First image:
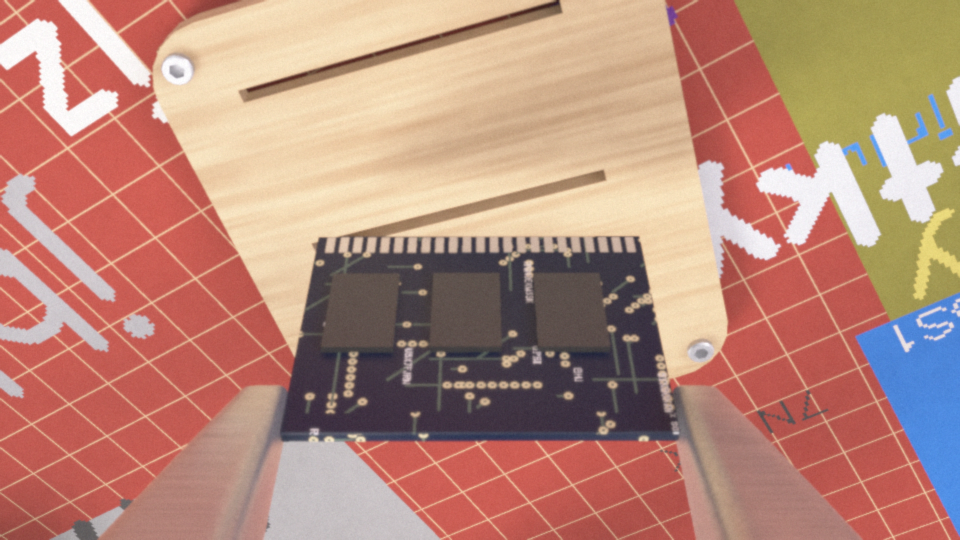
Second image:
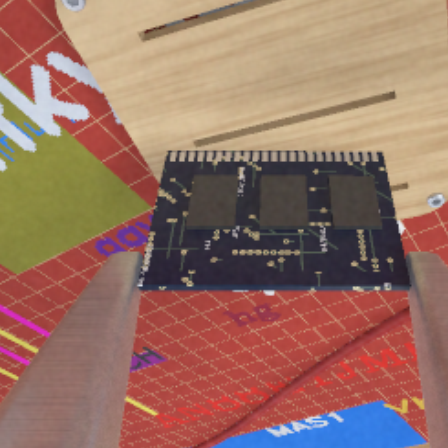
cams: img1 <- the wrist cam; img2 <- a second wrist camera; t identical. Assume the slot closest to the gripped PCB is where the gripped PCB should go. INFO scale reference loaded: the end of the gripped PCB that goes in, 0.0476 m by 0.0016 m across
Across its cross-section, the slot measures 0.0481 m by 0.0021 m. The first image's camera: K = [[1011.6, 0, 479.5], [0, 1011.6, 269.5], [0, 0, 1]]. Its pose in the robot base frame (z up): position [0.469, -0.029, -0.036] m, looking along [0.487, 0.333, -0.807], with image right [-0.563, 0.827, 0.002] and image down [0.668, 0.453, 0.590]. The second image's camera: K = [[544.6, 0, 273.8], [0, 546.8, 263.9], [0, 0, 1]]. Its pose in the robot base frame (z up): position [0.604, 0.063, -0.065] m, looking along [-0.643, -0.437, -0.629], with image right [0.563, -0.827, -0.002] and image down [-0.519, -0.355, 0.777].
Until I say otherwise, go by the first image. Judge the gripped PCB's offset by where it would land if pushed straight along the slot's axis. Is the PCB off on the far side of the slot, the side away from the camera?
No
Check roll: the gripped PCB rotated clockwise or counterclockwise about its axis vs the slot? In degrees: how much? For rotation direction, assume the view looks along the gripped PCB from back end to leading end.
16.6 degrees clockwise
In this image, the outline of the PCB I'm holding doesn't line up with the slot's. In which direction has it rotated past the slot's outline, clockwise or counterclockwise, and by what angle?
Clockwise, 16.6°.
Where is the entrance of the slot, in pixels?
(455, 212)
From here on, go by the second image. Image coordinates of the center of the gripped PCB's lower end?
(274, 153)
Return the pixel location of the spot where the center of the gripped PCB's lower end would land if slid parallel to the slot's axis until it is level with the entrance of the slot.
(274, 126)
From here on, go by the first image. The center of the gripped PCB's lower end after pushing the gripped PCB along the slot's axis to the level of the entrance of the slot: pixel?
(479, 204)
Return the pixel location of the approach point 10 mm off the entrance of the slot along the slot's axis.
(454, 249)
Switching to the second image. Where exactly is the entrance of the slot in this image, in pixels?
(290, 120)
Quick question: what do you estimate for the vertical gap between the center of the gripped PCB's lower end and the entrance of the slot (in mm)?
10
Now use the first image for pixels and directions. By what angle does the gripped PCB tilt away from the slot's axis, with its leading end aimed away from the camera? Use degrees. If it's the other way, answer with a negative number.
-3.0
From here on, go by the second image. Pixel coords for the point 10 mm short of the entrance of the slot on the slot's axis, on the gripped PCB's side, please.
(291, 148)
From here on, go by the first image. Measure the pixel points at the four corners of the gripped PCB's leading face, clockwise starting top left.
(321, 235), (636, 235), (635, 243), (322, 244)
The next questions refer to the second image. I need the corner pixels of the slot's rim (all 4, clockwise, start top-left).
(192, 140), (394, 90), (396, 98), (196, 147)
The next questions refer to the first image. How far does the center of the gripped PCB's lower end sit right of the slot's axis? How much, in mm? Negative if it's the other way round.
+4
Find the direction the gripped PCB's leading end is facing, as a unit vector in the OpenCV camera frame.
[0.00, -0.63, 0.78]
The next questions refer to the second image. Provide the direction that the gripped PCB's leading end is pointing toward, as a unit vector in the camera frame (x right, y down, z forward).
[0.00, -0.74, 0.67]
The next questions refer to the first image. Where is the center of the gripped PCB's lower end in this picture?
(479, 239)
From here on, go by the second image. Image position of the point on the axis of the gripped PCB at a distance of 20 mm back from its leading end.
(274, 215)
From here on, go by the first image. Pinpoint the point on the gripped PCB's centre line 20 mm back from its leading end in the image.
(479, 330)
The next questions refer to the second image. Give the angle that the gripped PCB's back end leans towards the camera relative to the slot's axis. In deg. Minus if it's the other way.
+3.0
